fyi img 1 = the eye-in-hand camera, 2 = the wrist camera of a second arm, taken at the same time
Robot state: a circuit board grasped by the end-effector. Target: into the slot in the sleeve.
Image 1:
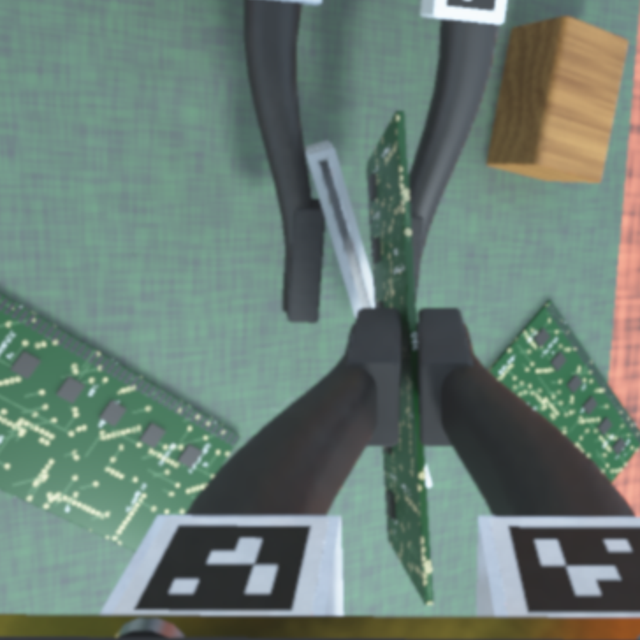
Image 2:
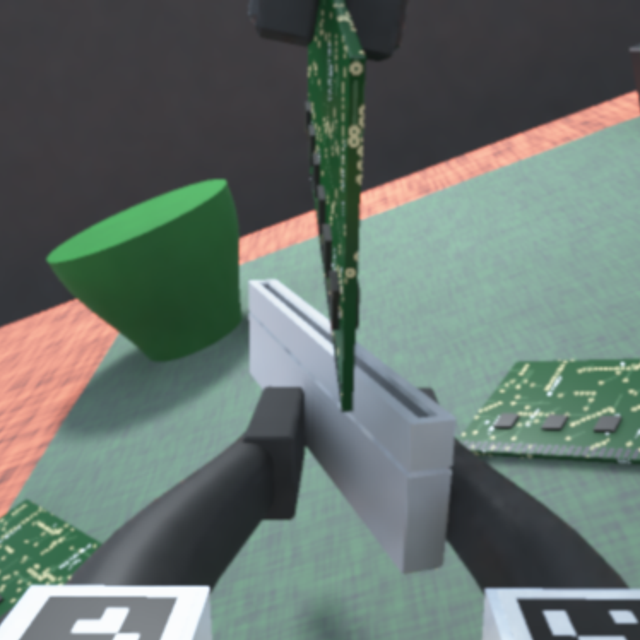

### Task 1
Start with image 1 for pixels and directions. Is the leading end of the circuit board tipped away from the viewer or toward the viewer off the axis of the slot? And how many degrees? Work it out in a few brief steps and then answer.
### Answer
Leading end at [380, 350]
30 mm back along its center line: [400, 353]
If it were straight, that would be at [396, 399]
The difference has a component of 39.7 px toward the viewer
At about 4.62 px/mm, that's 39.7 / 4.62 = 8.6 mm
Its rear end leans asin(8.6 / 30) = 17° that way, so its leading end points away from the viewer
=> away, 17 degrees
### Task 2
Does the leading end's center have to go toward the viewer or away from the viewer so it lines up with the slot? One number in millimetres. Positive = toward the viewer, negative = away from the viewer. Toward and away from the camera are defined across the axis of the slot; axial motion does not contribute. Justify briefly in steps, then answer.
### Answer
Image 1: leading end at [380, 350], slot at [373, 332]
Image 2: leading end at [325, 256], slot at [324, 330]
Let g be the gap along the axis, d the offset away from image 1's camera, and s the offset to the right in image 1
s ≈ 0.0 mm
In image 1 it looks 4.5 mm out along the axis: 0.32 g + 0.95 d = 4.5
In image 2 it looks 13.4 mm out along the axis: 0.96 g + 0.25 d - 0.09 s = 13.4
Solving: g = 13.9 mm, d = 0.0 mm
=> 0.0
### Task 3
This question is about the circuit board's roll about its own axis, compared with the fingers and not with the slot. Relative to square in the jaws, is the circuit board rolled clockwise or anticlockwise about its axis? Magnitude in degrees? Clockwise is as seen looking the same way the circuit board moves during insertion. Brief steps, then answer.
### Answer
Across its leading end, its midline runs from [369, 173] to [390, 530]
Square in the fingers, that would run from [380, 173] to [380, 531]
So it's rolled about 3° anticlockwise
=> anticlockwise, 3 degrees
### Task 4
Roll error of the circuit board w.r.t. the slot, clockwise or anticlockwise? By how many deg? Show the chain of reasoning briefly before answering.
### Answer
Across its leading end, its midline runs from [369, 173] to [390, 530]
Matched to the slot, that would run from [325, 180] to [433, 520]
So it's rolled about 14° clockwise
=> clockwise, 14 degrees
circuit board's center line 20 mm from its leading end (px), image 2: [326, 147]
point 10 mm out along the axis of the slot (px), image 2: [325, 278]
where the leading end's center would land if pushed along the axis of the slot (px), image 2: [323, 330]
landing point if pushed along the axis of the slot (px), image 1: [373, 332]
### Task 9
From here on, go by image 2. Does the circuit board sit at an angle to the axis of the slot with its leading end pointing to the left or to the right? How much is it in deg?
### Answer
right, 1 degree
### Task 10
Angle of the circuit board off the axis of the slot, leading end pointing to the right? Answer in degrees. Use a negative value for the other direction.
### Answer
1
